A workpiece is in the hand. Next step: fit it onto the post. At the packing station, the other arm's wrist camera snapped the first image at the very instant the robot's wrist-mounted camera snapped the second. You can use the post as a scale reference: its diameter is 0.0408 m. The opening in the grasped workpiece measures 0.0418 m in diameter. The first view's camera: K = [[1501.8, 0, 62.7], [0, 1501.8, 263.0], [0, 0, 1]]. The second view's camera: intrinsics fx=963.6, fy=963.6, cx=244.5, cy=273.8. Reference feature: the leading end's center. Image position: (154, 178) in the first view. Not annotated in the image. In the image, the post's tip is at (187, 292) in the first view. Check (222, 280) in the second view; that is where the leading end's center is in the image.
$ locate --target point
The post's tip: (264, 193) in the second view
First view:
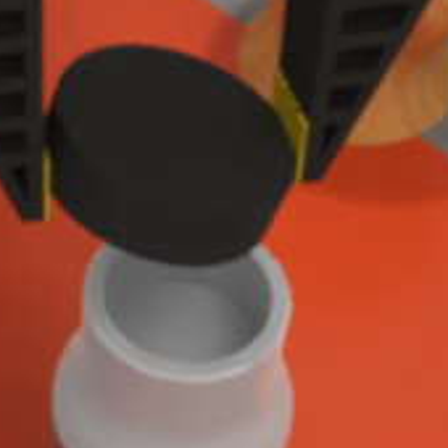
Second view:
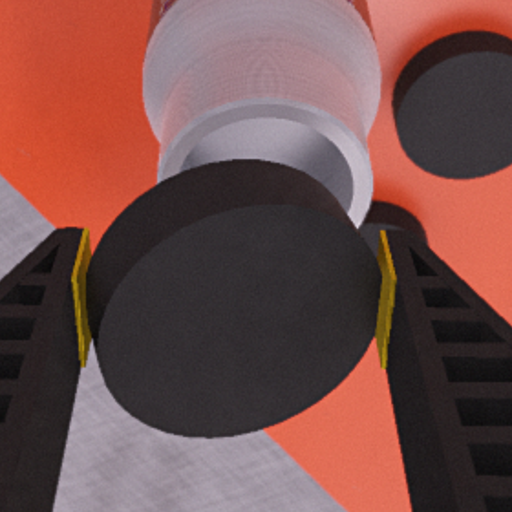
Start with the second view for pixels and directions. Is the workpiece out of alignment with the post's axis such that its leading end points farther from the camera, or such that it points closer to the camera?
farther
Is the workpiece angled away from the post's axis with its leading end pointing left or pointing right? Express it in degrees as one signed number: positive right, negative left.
-16
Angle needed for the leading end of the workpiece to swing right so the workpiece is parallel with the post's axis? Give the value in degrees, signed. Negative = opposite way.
+16
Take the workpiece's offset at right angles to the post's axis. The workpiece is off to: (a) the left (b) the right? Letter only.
a
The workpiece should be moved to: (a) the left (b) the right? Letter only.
b
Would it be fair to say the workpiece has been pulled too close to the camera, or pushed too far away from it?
pulled
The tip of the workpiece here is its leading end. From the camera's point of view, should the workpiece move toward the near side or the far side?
Toward the far side.
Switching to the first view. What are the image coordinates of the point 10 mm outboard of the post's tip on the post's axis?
(191, 261)
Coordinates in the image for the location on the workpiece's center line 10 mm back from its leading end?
(172, 137)
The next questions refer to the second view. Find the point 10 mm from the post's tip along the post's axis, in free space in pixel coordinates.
(265, 227)
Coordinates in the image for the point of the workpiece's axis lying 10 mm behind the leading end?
(240, 318)
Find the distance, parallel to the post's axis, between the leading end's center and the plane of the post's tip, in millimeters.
30 mm
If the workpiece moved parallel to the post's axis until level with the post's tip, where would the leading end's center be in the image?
(225, 171)
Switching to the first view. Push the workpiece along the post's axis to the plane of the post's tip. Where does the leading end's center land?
(144, 278)
